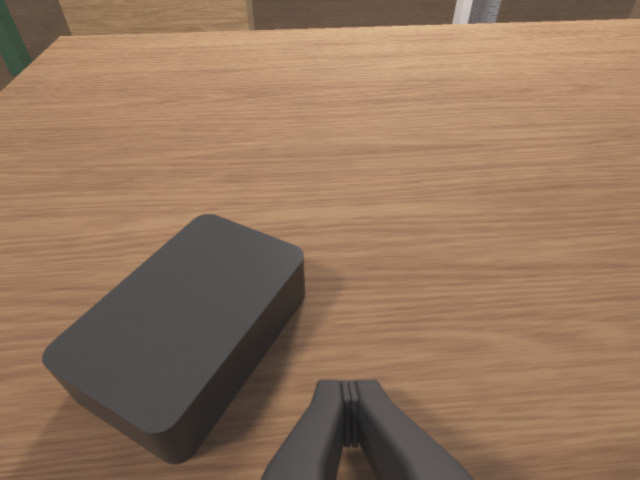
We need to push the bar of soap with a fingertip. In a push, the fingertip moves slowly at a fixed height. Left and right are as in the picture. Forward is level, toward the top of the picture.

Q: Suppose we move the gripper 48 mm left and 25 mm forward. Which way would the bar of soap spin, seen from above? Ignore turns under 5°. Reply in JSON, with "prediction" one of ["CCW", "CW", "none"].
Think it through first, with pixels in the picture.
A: The push goes from (347, 401) to (221, 337).
In the picture, it goes mostly left.
The center of mass is at (194, 318). Projected to the push's height, it's at (196, 324).
The push's line passes through the center of mass.
Pushing left, through the center of mass, slides it with almost no turn.
Answer: {"prediction": "none"}
